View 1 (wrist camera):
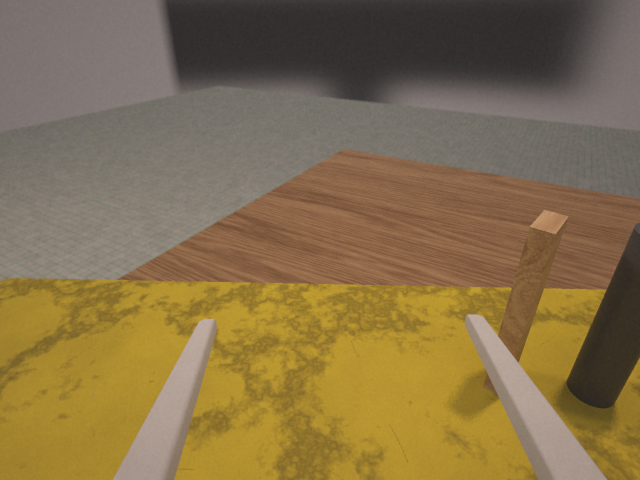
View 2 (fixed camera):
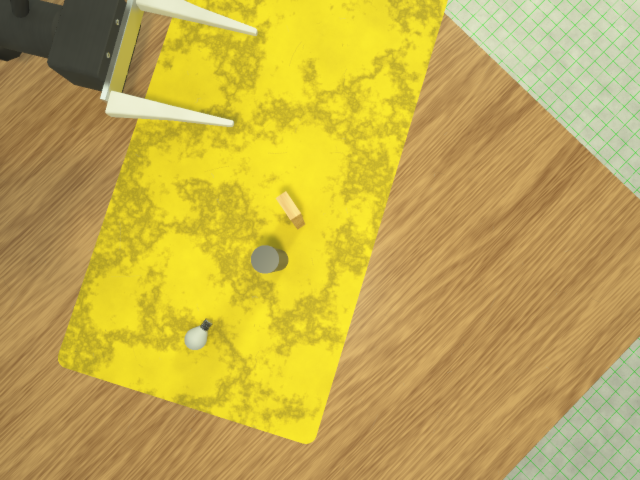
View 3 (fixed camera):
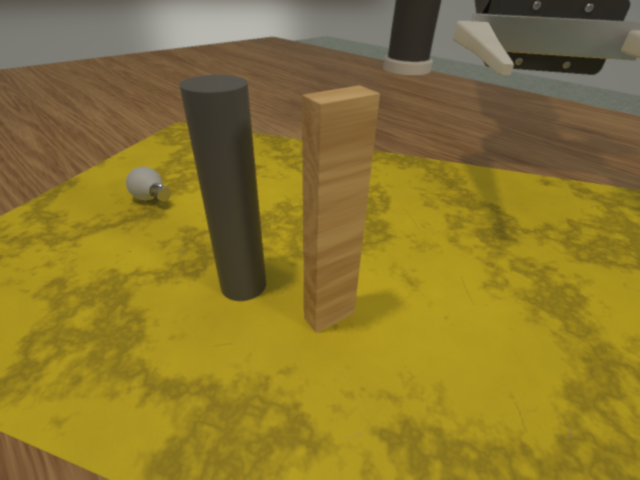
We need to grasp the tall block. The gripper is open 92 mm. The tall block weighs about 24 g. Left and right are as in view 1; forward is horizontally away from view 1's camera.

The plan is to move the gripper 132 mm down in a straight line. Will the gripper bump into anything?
Yes.
